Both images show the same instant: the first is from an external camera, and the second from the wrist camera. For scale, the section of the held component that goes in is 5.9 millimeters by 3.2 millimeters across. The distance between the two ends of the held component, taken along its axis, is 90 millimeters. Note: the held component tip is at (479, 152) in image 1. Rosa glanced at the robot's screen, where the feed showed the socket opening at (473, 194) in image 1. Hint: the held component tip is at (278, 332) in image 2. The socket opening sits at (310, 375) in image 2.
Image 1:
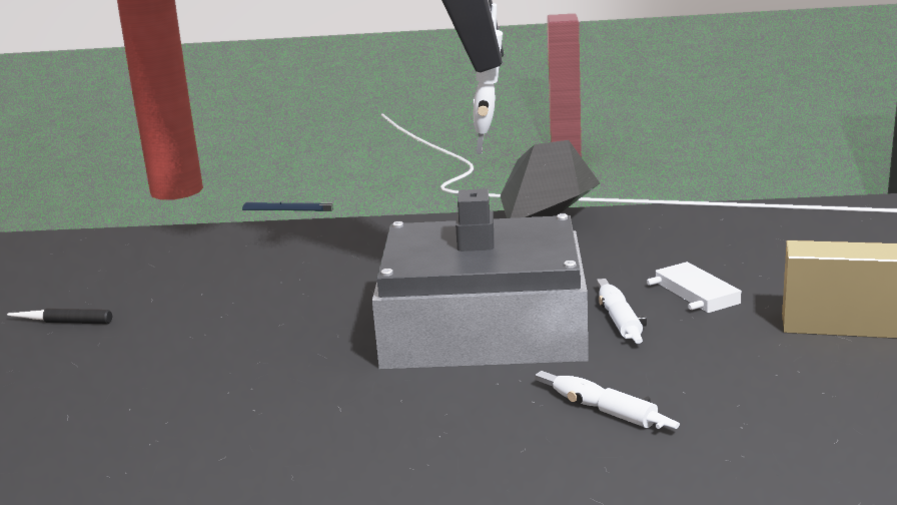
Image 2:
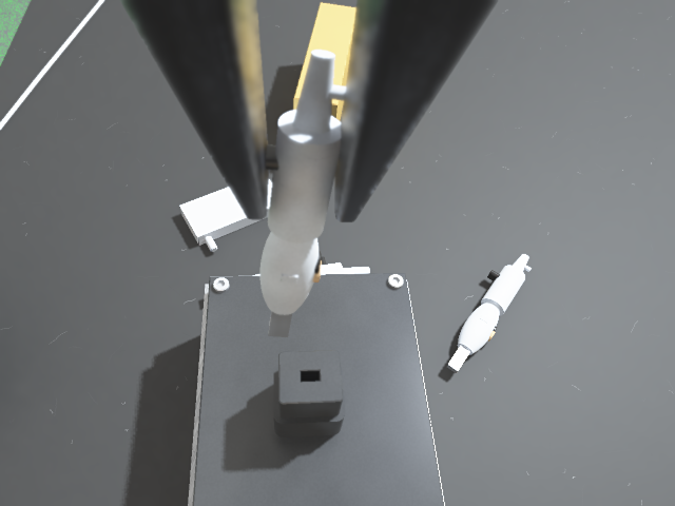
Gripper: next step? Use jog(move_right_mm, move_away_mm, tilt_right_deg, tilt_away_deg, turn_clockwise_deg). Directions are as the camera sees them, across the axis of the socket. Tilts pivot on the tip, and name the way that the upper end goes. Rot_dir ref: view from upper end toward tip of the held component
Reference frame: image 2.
jog(10.6, -4.2, -6, -9, -3)
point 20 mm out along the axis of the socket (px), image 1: (471, 163)
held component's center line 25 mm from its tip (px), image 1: (483, 113)
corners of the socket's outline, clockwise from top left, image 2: (300, 370), (319, 370), (320, 380), (300, 381)
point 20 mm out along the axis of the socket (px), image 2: (312, 350)
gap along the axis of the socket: 23.3 mm
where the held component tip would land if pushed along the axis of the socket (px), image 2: (279, 363)
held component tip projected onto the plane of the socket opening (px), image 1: (481, 188)
